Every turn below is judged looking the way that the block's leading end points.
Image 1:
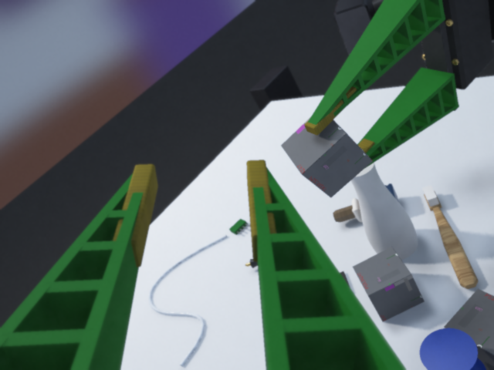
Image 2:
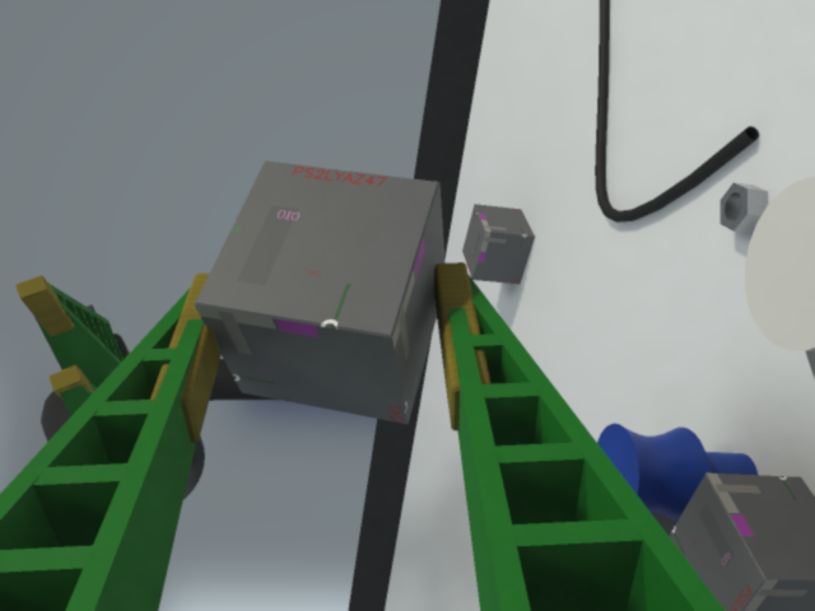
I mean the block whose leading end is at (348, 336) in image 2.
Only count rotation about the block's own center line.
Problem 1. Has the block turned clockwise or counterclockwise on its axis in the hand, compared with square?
clockwise
